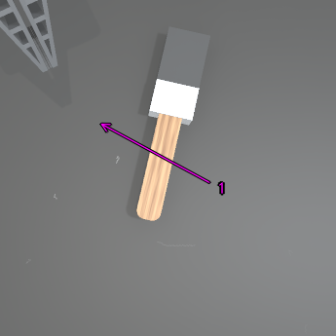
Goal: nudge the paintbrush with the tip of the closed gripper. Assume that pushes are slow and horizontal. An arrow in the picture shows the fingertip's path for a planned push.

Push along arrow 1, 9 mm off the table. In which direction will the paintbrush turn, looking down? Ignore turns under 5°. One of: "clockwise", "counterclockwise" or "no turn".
clockwise
